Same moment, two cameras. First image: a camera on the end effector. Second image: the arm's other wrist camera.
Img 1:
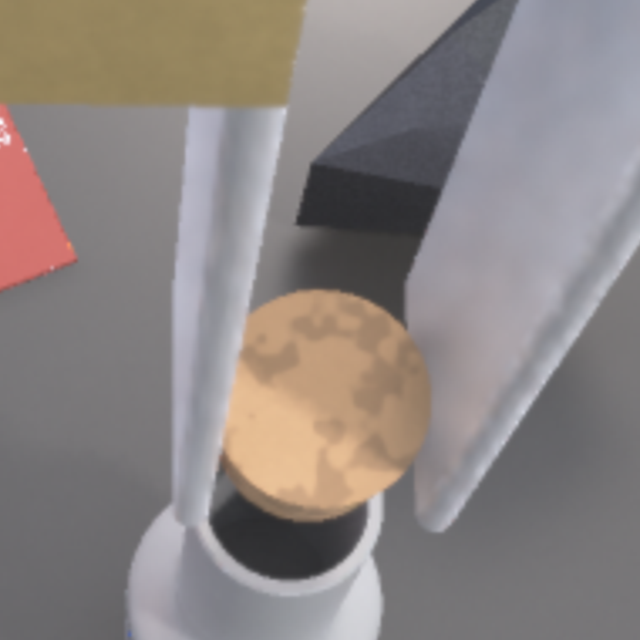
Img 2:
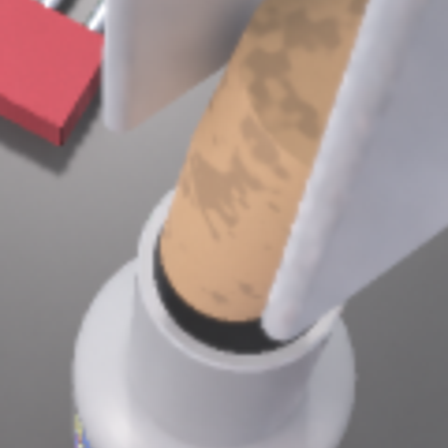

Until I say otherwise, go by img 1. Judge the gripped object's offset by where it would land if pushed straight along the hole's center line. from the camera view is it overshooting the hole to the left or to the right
to the left

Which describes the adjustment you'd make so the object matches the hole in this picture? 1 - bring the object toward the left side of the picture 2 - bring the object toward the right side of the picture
2

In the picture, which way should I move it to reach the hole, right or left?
right

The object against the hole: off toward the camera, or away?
away

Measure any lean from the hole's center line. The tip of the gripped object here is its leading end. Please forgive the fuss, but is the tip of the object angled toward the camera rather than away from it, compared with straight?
No

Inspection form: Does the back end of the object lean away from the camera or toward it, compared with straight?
The back end leans 11.5° toward the camera.

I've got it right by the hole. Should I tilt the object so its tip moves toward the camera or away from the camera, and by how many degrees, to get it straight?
Tip toward the camera, 11.5°
